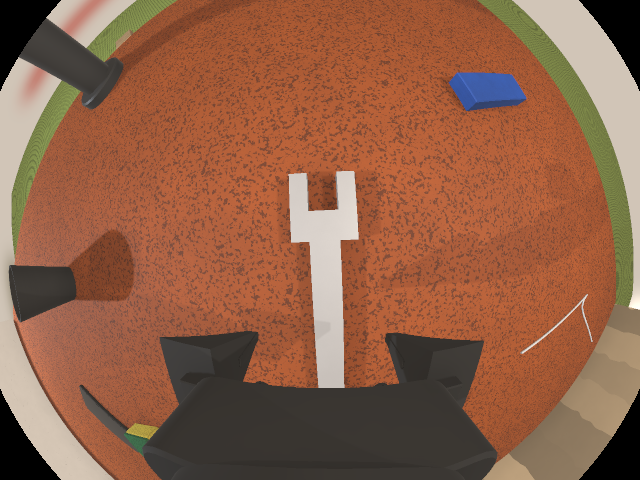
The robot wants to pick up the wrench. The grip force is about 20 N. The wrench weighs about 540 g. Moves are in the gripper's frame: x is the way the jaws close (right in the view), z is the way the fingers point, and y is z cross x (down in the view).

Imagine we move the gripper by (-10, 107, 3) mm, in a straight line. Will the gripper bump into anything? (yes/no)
no

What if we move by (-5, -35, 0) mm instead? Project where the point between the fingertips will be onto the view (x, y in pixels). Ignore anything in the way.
(312, 275)

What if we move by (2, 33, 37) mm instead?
(324, 356)

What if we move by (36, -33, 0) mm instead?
(394, 278)

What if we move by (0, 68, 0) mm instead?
(320, 424)

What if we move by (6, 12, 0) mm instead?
(332, 359)
